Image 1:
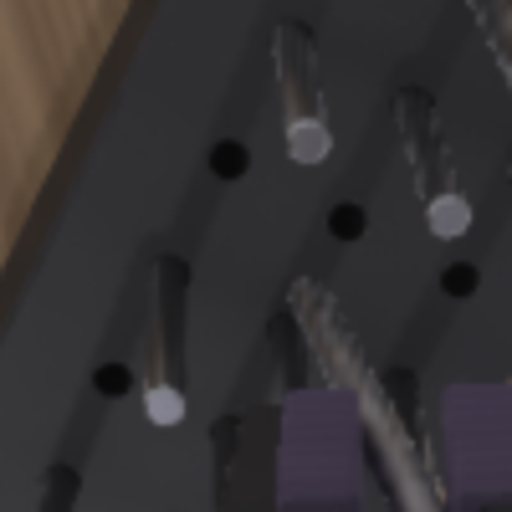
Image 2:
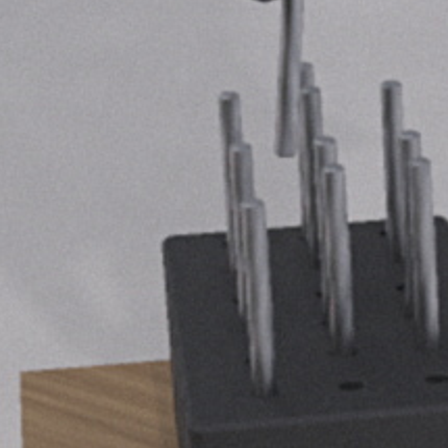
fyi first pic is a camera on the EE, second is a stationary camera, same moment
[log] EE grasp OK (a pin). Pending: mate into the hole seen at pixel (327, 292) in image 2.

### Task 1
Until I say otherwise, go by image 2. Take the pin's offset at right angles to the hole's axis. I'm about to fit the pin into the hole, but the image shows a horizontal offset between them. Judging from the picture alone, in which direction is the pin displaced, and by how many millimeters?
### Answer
Left, 6.3 mm.
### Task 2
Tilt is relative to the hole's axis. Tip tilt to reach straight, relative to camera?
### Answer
5° away from the camera.
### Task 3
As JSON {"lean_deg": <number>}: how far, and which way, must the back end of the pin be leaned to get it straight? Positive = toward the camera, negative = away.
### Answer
{"lean_deg": 5}
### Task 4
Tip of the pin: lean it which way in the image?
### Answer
Right
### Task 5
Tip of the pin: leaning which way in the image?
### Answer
Left
